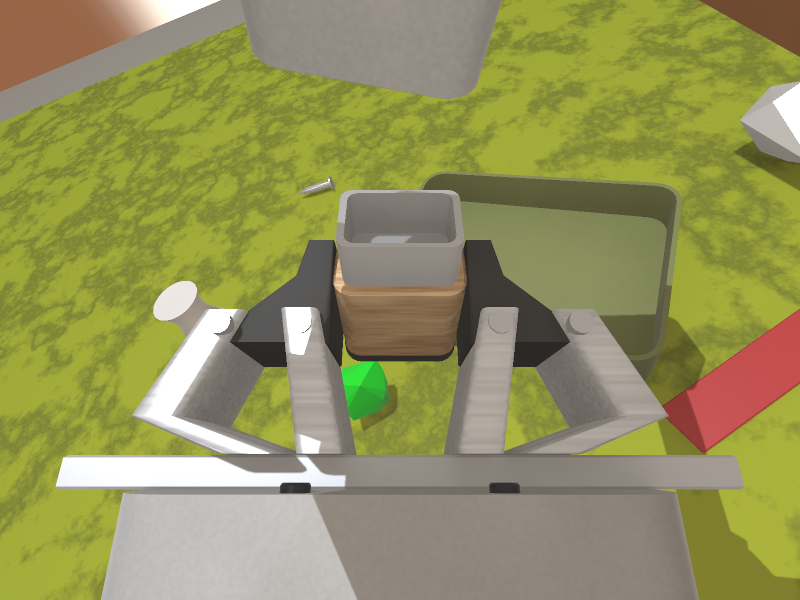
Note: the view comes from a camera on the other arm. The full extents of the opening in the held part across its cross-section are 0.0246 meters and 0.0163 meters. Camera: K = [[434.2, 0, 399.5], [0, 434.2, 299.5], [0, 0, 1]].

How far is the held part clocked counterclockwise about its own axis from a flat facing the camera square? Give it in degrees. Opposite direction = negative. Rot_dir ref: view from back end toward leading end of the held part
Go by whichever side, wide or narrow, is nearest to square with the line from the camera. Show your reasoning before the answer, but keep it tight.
Across its leading end, its midline runs from (264,12) to (480,52)
Square to the camera, that would run from (261,22) to (480,42)
So it's rolled about 8° clockwise
=> -8
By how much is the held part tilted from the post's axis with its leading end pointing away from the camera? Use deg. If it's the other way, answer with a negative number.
+11
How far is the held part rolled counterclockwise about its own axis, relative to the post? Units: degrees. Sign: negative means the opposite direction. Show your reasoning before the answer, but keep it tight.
Across its leading end, its midline runs from (264,12) to (480,52)
Matched to the post, that would run from (261,21) to (480,42)
So it's rolled about 8° clockwise
=> -8
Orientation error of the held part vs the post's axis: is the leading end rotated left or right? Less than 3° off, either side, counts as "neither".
Left
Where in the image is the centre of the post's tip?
(400,216)
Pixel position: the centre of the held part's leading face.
(373,32)
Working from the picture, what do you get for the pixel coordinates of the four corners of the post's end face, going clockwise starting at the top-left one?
(341,190), (458,190), (465,246), (334,246)
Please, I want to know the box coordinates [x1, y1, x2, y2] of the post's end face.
[334, 190, 465, 246]
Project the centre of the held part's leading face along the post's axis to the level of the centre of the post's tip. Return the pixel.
(382,217)
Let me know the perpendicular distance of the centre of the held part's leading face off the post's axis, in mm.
3.4
